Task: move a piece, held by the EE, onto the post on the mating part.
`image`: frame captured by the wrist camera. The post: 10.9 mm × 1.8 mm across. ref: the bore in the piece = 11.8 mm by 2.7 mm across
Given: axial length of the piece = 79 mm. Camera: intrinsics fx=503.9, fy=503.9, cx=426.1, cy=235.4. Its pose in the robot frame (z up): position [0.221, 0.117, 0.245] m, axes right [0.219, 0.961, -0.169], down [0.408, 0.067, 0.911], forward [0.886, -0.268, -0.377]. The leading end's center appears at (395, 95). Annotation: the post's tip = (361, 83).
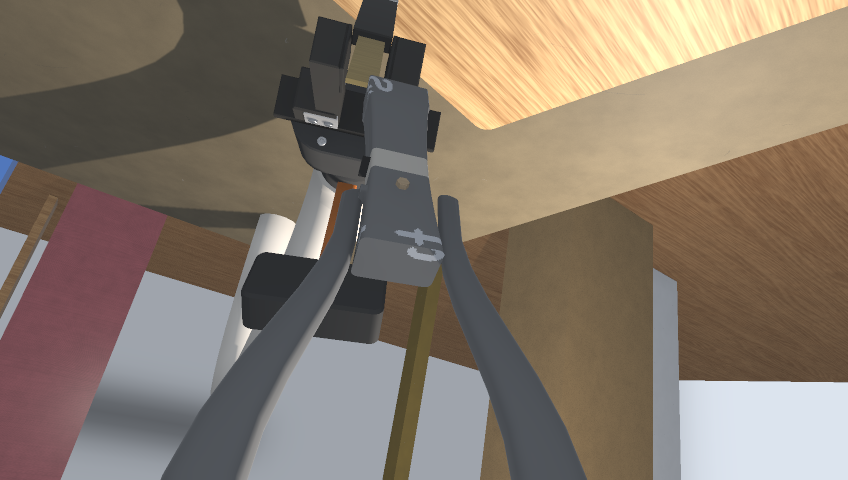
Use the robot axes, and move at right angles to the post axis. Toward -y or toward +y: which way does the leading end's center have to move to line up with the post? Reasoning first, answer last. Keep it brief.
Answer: Move to the right ≈ -12.0 mm, along [0.41, 0.91, -0.07]
Move further from the camera ≈ -0.2 mm, along [0.81, -0.32, 0.49]
y: -12.0 × 0.91 + -0.2 × -0.32 = -10.9 mm
Final answer: -y

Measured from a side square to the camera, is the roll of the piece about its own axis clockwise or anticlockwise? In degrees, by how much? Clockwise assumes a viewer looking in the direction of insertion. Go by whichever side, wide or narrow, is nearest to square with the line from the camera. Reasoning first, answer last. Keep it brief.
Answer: Across its leading end, its midline runs from (366, 88) to (423, 103)
Square to the camera, that would run from (366, 95) to (424, 96)
So it's rolled about 15° clockwise
Final answer: 15 degrees clockwise

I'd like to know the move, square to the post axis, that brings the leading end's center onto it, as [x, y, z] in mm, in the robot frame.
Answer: [-5.0, -10.8, 0.7]

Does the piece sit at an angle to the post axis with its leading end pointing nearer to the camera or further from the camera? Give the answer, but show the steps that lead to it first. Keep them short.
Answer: If it were straight, the piece would be seen about 24° from end-on
It's seen about 27° from end-on
Its rear end leans 27 - 24 = 3° further from the camera, so its leading end points nearer to the camera
Final answer: nearer

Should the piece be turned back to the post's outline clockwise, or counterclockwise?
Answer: counterclockwise

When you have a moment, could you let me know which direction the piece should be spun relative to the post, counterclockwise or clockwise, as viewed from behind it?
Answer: Counterclockwise

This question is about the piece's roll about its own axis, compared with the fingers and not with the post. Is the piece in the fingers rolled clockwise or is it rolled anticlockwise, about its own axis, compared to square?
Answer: clockwise

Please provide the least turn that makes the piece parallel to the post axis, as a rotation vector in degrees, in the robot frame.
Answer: [1, -4, 2]

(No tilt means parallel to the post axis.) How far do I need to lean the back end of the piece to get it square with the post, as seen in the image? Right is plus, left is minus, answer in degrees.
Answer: -3°

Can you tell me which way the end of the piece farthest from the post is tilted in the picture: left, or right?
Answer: Right

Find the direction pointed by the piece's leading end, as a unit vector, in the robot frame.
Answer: [0.36, -0.29, -0.88]

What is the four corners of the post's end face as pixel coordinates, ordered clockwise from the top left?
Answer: (345, 77), (377, 85), (376, 90), (345, 82)

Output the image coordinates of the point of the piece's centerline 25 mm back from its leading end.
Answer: (395, 135)

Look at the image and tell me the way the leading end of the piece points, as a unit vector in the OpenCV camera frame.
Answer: [-0.05, -0.68, 0.73]

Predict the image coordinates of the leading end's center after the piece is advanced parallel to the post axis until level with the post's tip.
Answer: (396, 91)

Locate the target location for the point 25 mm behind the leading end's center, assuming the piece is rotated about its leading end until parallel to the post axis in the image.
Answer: (392, 130)

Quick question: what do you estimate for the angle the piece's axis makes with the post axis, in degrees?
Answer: 4
